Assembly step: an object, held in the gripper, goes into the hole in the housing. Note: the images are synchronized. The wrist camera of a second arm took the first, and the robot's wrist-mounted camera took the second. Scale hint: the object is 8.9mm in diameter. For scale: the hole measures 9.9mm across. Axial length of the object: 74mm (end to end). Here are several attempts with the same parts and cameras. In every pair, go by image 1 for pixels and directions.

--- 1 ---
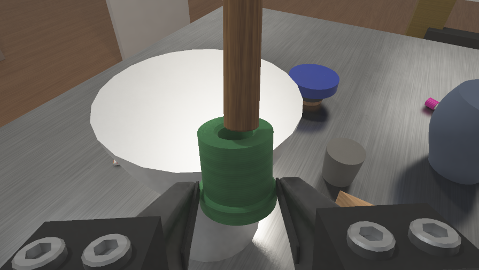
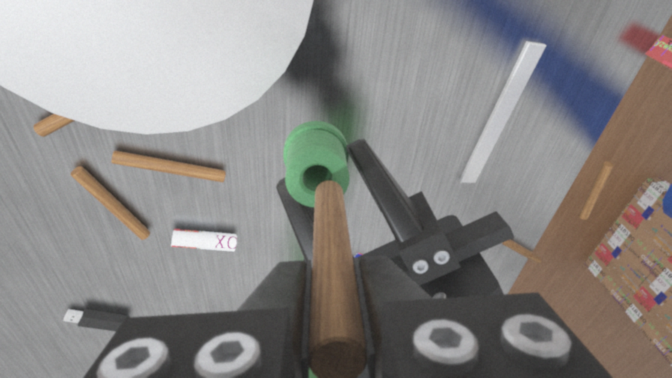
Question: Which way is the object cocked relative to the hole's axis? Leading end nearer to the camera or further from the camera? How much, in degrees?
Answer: 9° nearer

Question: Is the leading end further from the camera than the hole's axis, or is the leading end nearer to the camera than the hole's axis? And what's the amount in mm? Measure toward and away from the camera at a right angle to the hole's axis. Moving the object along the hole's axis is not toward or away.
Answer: 5 mm nearer

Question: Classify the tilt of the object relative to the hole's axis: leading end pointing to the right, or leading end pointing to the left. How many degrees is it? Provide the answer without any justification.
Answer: 3° left

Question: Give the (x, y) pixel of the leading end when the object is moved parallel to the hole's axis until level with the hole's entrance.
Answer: (241, 137)

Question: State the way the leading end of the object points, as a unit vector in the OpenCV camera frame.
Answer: [-0.01, 0.95, 0.31]

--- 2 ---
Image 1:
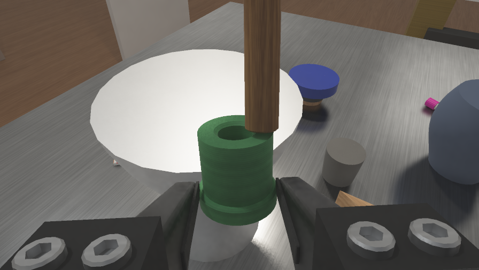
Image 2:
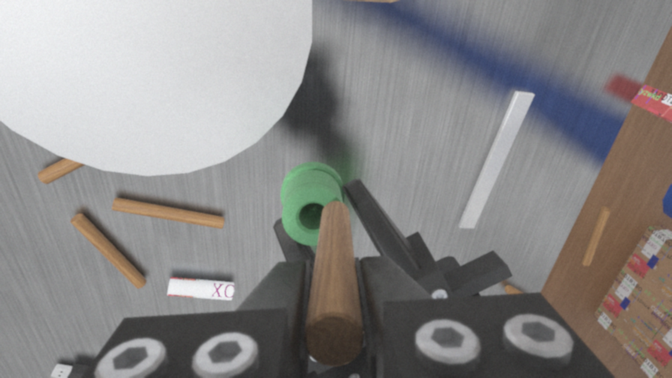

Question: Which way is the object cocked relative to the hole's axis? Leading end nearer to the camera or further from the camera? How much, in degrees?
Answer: 11° nearer

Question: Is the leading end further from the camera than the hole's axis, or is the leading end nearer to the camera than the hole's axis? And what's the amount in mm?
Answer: 2 mm nearer

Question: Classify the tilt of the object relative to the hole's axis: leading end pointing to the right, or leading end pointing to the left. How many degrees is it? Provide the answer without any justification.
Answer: 1° left

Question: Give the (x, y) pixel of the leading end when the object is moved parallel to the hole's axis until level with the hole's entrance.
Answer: (261, 132)

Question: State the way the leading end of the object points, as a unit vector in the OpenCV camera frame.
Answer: [0.01, 0.96, 0.27]

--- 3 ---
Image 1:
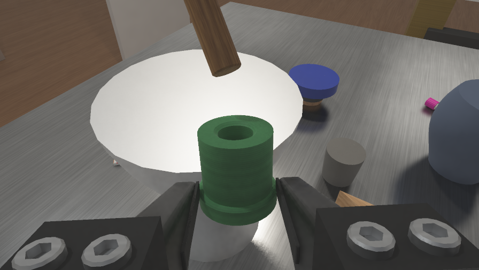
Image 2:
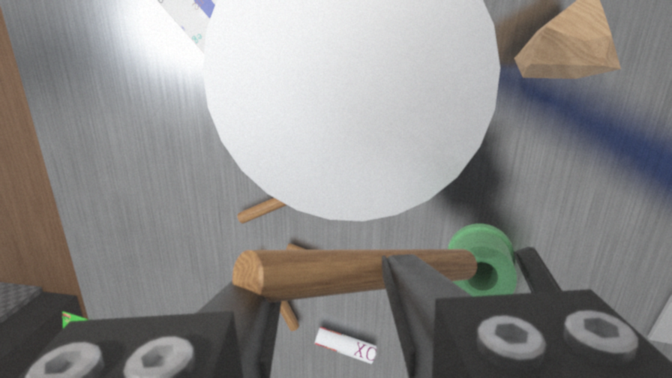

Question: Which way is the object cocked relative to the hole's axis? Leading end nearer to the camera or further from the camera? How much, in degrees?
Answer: 26° nearer

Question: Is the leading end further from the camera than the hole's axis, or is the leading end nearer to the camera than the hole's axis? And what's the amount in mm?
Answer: 11 mm further

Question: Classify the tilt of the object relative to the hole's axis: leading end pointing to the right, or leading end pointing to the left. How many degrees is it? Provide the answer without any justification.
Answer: 18° right

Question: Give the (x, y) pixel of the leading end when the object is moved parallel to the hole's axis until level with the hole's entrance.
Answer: (229, 115)

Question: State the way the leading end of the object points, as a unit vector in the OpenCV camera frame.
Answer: [0.36, 0.93, 0.02]

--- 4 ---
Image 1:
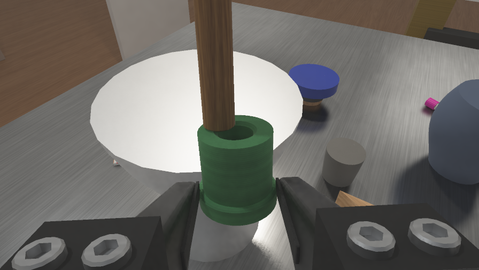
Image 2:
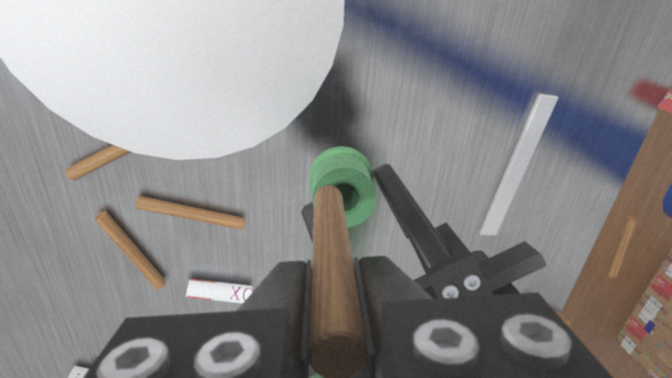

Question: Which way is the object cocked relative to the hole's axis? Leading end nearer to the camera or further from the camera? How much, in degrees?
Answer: 1° nearer

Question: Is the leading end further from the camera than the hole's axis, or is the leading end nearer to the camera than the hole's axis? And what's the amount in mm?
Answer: 3 mm further

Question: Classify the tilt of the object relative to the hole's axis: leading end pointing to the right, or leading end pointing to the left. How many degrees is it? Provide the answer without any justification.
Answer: 1° left

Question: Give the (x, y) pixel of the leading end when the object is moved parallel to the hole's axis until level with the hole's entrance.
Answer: (219, 126)

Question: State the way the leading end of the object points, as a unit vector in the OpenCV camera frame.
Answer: [0.02, 0.90, 0.44]

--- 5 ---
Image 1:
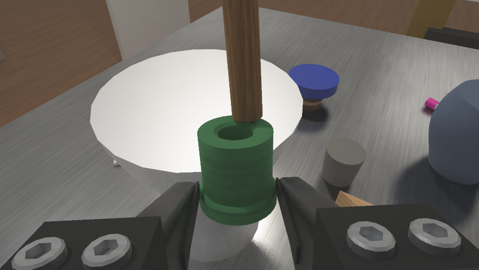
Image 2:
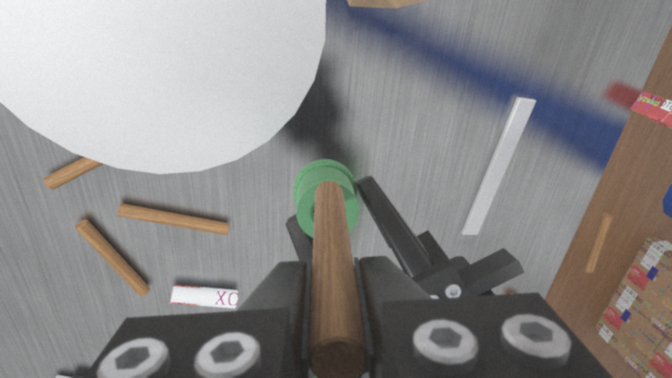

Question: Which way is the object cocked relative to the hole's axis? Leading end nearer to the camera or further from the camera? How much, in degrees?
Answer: 1° nearer

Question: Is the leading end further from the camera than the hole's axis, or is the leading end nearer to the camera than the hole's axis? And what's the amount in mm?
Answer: 6 mm further

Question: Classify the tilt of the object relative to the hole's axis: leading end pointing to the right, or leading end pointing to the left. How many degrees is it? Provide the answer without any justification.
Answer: 2° right

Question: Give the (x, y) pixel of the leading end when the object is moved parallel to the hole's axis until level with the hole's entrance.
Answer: (247, 120)

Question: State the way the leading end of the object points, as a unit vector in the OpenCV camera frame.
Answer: [0.07, 0.90, 0.44]
